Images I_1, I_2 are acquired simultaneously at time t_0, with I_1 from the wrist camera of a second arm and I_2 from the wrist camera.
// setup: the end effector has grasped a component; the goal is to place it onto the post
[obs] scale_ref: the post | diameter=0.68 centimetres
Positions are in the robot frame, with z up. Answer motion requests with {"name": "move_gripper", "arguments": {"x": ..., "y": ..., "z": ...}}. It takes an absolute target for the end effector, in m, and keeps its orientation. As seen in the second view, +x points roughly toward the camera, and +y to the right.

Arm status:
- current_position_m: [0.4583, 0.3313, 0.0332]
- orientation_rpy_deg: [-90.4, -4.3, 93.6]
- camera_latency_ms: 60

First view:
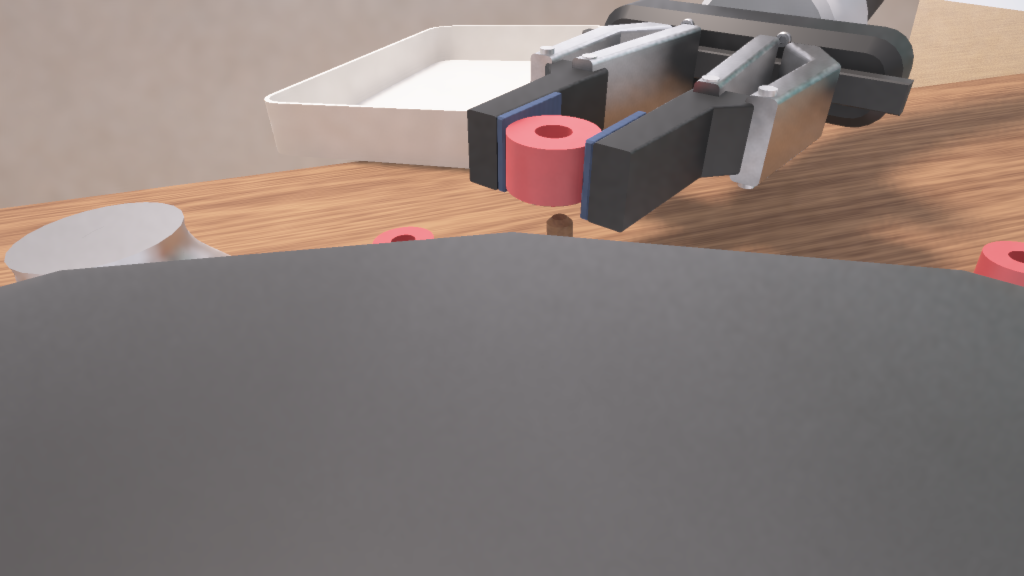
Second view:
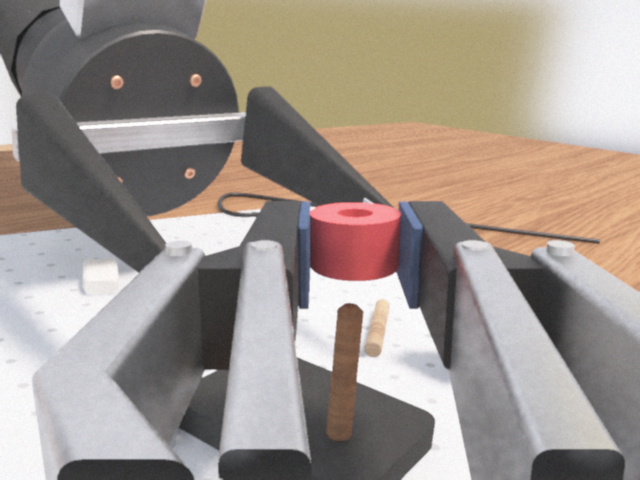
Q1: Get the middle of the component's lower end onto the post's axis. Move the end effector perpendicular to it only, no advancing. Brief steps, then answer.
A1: Now at [0.4583, 0.3313, 0.0332]
Move by [0.0031, 0.0000, 0.0000]
x: 0.4583 + 0.0031 = 0.4614
y: 0.3313 + 0.0000 = 0.3313
z: 0.0332 + 0.0000 = 0.0332
So: {"name": "move_gripper", "arguments": {"x": 0.4614, "y": 0.3313, "z": 0.0332}}
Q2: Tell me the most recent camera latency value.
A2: 60 ms
